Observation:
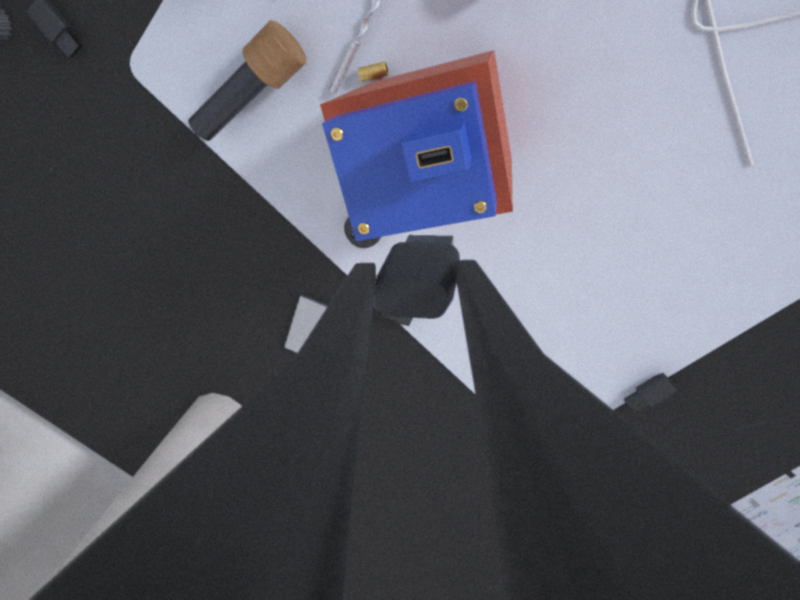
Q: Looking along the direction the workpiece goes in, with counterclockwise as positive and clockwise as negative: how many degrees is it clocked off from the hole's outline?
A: -11.7°
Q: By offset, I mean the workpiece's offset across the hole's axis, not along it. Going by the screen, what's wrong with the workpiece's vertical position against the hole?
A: It's low
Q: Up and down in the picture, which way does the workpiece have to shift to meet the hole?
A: Up
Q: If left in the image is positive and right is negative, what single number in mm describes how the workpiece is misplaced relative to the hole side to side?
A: -8 mm
